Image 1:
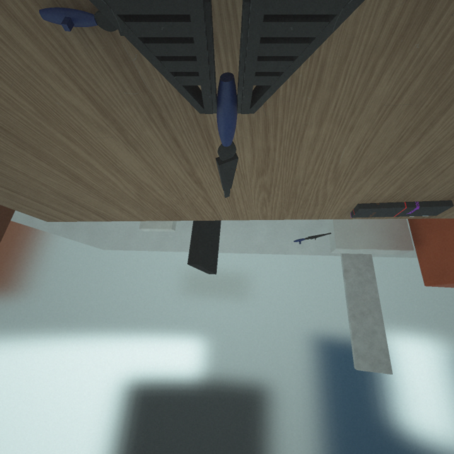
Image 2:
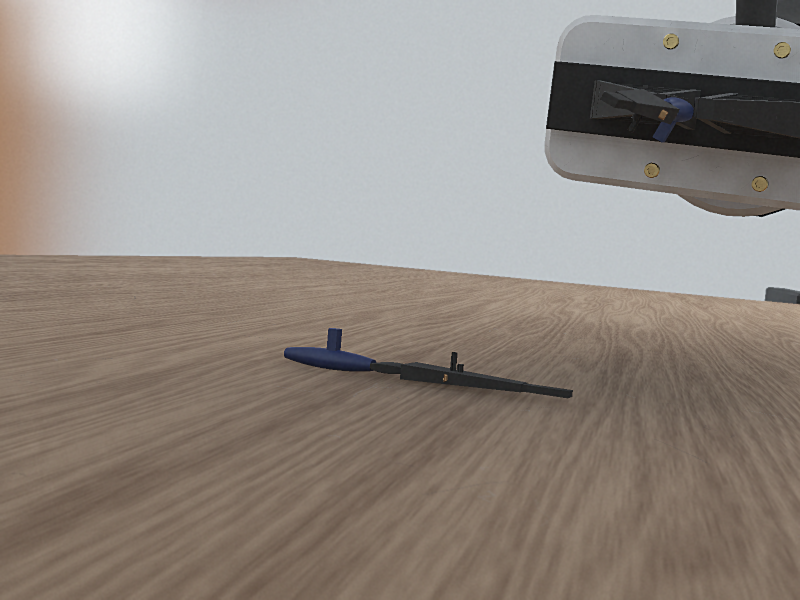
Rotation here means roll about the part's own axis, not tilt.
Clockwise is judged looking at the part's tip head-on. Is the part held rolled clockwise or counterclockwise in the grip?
Clockwise
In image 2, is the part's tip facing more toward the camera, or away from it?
Toward
